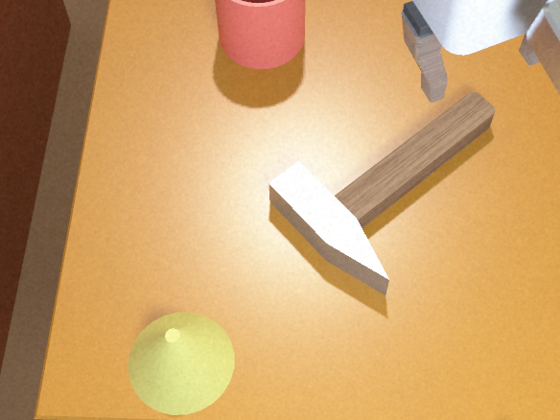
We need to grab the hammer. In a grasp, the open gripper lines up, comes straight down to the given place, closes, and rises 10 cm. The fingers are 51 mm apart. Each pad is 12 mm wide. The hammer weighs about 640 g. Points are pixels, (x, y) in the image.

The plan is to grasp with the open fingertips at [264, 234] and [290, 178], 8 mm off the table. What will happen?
A finger hits the hammer on the way in.
